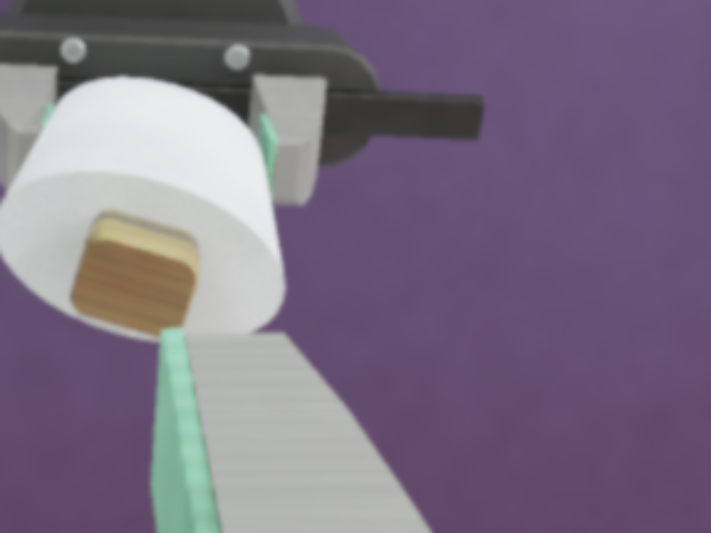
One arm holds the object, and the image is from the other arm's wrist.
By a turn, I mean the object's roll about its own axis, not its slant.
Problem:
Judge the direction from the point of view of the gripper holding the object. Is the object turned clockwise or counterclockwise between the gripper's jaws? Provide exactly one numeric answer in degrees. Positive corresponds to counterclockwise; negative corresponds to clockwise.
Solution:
13.3
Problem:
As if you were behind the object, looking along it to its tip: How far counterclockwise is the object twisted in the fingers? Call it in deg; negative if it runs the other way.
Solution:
13.3
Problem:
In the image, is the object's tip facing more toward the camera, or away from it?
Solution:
toward
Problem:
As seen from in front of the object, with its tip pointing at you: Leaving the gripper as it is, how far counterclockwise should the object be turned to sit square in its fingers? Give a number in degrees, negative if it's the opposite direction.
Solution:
13.3
